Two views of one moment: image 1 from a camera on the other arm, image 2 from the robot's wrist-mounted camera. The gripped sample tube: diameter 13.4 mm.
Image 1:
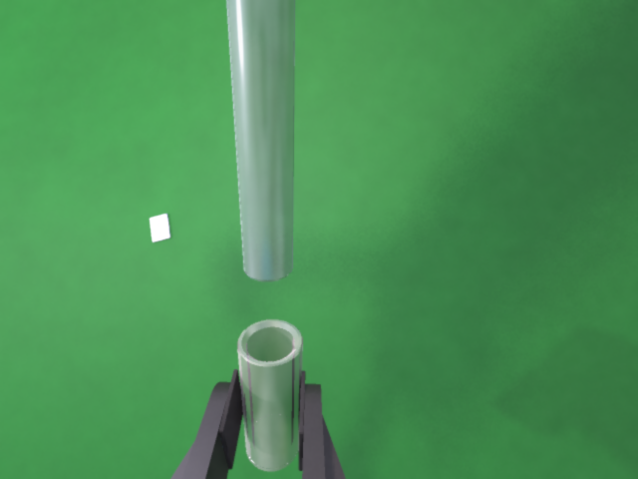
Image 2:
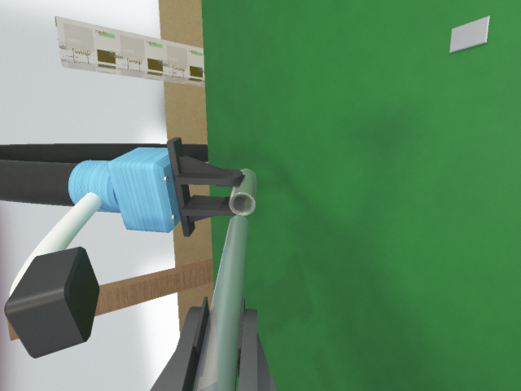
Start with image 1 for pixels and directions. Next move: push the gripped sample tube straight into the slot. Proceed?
Yes. It's lined up and straight, so push it straight in.
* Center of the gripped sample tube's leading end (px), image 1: (268, 270)
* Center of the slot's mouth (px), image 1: (270, 340)
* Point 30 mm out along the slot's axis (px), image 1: (268, 253)
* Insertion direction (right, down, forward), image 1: [-0.03, 0.91, 0.41]
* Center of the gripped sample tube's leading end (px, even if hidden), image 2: (239, 223)
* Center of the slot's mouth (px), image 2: (242, 204)
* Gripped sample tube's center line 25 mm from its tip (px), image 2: (235, 247)
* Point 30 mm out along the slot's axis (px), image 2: (238, 227)
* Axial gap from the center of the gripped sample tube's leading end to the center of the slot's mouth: 24.9 mm
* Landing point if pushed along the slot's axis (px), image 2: (242, 204)
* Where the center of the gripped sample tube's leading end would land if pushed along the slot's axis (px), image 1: (270, 340)
